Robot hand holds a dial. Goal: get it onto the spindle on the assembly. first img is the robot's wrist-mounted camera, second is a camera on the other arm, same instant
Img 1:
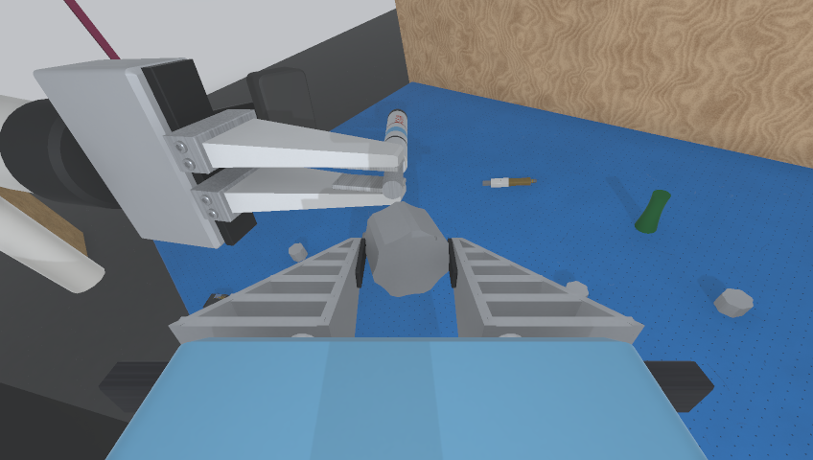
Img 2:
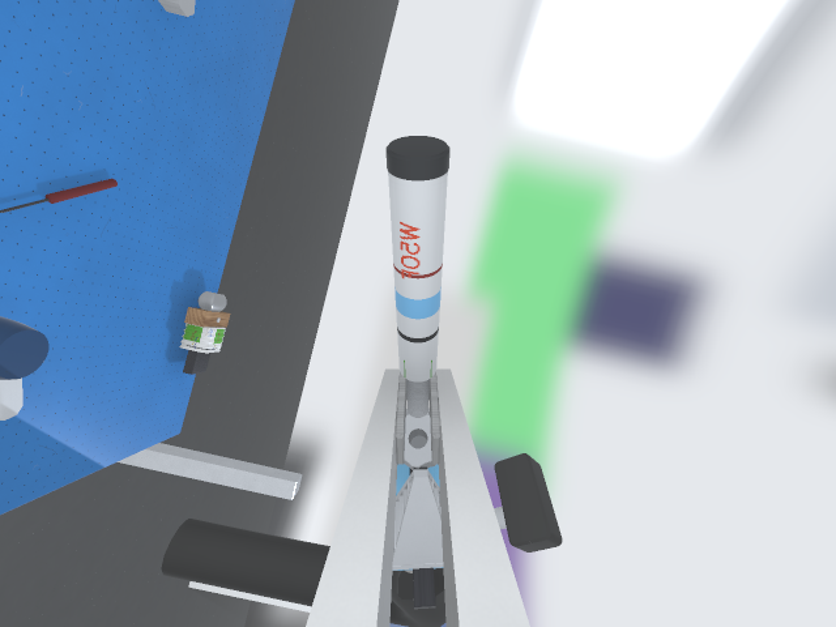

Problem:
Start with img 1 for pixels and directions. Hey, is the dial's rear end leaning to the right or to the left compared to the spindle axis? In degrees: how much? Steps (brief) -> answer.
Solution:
Leading end at [397, 233]
10 mm back along its center line: [405, 250]
If it were straight, that would be at [397, 252]
The difference has a component of 8.5 px to the right
At about 3.18 px/mm, that's 8.5 / 3.18 = 2.7 mm
Its rear end leans asin(2.7 / 10) = 16° that way, so its leading end points to the left
Final answer: right, 16°
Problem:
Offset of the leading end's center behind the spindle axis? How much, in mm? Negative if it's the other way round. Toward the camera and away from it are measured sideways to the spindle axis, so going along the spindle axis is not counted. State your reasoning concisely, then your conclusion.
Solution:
Img 1: leading end at [397, 233], spindle at [392, 190]
Img 2: leading end at [418, 438], spindle at [417, 408]
Let g be the gap along the axis, d the offset away from img 1's camera, and s the offset to the right in img 1
s ≈ 3.0 mm
In img 1 it looks 14.4 mm out along the axis: 0.48 g + 0.88 d - 0.02 s = 14.4
In img 2 it looks 0.0 mm across the axis (right is positive): -0.99 d - 0.12 s = 0.0
Solving: g = 30.8 mm, d = -0.4 mm
Final answer: -0.4
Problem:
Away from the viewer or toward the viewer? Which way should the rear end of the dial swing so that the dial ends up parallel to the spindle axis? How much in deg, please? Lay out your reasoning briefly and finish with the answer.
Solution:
Leading end at [397, 233]
10 mm back along its center line: [405, 250]
If it were straight, that would be at [397, 252]
The difference has a component of 1.8 px toward the viewer
At about 2.47 px/mm, that's 1.8 / 2.47 = 0.7 mm
Its rear end leans asin(0.7 / 10) = 4° that way, so its leading end points away from the viewer
Final answer: away, 4°
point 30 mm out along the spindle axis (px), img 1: [389, 232]
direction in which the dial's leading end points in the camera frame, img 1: [-0.27, -0.51, 0.81]
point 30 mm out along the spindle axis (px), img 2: [417, 443]
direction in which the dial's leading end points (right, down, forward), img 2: [-0.04, -0.50, -0.86]
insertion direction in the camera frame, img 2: [0.00, -0.72, -0.69]
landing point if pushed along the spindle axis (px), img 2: [418, 401]
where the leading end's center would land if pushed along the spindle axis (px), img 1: [399, 189]
